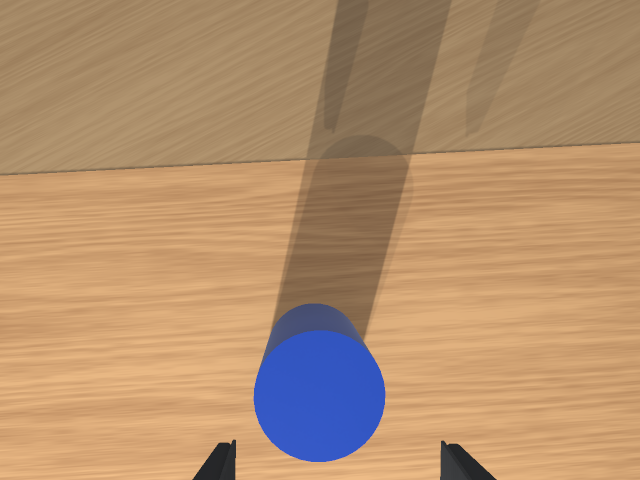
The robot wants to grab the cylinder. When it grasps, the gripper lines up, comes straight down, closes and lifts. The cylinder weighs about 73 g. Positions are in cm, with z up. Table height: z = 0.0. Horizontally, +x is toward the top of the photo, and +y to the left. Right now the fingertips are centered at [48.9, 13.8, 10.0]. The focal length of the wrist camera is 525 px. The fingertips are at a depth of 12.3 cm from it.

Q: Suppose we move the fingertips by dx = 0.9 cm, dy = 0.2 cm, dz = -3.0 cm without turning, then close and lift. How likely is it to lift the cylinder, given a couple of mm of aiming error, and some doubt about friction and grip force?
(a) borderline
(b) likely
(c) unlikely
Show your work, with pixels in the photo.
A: Open fingertips: [241, 398] and [406, 400]
Their height above the table: 7.1 cm
Way in: clear.
Between the pads: nothing. They close 0.4 cm short of it.
Answer: c
